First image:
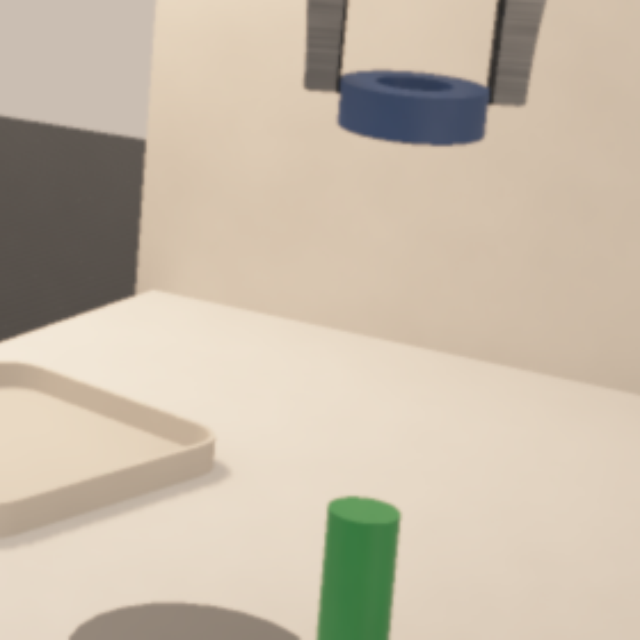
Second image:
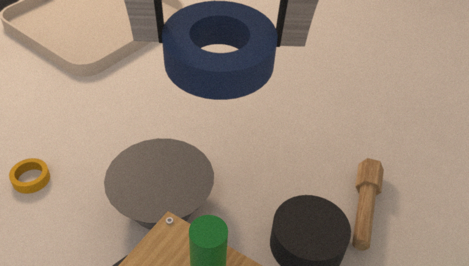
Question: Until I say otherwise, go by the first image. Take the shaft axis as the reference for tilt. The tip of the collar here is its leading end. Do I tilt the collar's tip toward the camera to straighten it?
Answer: Yes.

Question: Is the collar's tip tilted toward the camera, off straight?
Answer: No.

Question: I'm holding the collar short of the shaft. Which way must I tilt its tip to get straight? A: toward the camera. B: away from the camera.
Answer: A

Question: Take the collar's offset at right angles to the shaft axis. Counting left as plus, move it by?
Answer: 2.6 mm

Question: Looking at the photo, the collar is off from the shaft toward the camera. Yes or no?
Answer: No

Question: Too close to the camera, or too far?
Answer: Too far.
